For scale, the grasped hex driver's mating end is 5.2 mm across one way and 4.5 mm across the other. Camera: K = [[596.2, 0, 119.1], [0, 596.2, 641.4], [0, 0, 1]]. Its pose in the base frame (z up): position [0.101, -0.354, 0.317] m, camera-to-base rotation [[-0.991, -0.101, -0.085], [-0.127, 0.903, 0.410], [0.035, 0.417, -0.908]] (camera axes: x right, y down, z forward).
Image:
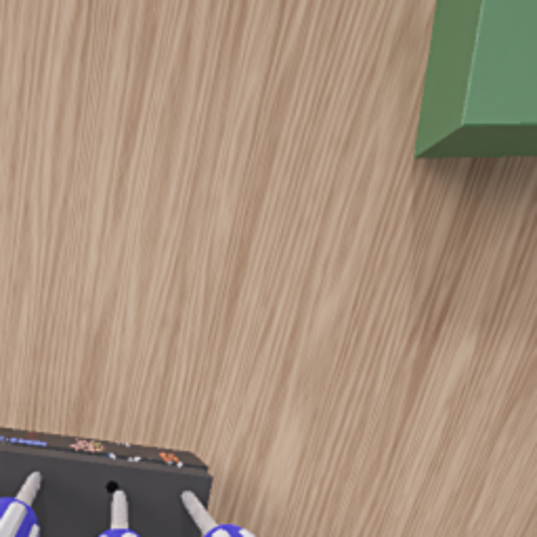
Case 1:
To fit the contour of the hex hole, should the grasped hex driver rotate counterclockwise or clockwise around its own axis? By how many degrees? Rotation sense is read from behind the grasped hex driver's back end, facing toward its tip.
Unclear from this view: somewhere between 16° clockwise and 22° counterclockwise. A closer look or another angle would help.
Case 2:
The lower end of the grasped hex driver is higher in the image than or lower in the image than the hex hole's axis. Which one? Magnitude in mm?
2.8 mm lower
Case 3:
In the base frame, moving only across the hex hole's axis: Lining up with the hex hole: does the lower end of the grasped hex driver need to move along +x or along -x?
+x
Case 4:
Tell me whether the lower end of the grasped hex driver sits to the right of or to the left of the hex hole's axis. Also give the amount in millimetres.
2.7 mm right
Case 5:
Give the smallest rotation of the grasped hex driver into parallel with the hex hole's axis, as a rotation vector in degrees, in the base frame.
[0, -2, 0]
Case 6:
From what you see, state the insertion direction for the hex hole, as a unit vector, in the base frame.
[0.00, 0.00, -1.00]
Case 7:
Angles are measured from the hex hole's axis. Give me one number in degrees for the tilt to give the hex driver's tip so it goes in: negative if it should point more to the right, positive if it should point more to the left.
+2°
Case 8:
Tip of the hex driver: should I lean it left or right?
Left.
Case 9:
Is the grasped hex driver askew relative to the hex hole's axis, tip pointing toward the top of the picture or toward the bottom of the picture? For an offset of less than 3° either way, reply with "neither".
neither
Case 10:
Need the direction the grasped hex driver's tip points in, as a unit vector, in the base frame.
[-0.04, 0.00, -1.00]
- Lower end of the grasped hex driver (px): [119, 496]
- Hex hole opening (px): [112, 488]
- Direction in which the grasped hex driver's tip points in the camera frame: [0.00, -0.42, 0.91]
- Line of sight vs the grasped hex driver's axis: 11°
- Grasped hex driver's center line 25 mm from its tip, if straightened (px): [122, 509]
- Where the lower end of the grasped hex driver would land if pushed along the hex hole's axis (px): [119, 494]
